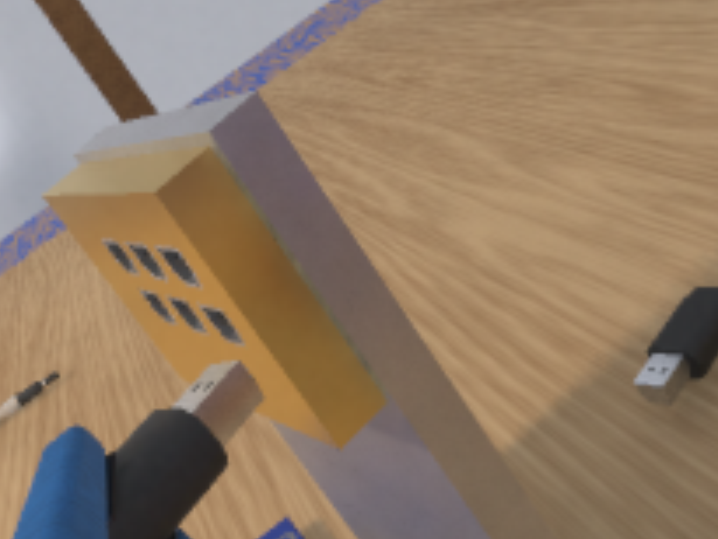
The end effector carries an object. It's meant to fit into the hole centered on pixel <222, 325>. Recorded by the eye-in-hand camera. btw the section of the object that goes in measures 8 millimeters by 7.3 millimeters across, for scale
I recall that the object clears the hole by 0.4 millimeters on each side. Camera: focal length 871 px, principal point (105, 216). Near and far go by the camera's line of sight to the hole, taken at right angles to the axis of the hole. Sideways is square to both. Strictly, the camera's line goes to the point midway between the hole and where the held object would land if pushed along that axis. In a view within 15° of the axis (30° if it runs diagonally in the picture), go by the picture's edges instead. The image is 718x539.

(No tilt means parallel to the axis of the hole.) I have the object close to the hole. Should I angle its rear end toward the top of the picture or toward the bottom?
Top
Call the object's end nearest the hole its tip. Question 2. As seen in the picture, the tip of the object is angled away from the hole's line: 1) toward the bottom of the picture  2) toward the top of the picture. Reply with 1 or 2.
2
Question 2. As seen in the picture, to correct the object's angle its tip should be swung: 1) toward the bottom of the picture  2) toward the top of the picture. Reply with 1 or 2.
1
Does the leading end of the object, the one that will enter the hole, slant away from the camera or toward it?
away
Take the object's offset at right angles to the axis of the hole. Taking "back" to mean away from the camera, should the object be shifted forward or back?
back
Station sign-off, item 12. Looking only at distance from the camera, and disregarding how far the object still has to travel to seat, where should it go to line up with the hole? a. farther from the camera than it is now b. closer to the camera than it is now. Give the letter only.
a
